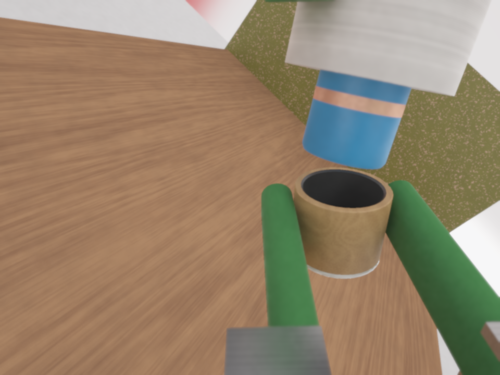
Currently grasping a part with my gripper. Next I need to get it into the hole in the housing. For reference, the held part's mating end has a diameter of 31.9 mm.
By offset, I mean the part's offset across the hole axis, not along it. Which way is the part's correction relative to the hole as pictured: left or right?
Right

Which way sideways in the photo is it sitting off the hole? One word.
left

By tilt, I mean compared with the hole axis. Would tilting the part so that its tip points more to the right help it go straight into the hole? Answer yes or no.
yes

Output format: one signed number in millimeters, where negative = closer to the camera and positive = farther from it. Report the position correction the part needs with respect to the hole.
2.4

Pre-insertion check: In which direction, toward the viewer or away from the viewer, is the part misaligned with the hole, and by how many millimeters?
Toward the viewer, 2.4 mm

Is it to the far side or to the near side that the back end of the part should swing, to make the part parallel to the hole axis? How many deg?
Near side, 10°

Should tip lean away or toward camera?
away
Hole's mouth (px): [342, 186]
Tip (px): [341, 155]
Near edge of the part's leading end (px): [341, 164]
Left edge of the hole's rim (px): [303, 181]
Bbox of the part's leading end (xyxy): [303, 143, 382, 169]
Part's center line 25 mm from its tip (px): [361, 89]
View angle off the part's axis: 78°
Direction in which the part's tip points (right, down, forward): [-0.19, 0.92, 0.35]
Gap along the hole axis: 14.6 mm
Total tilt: 14°
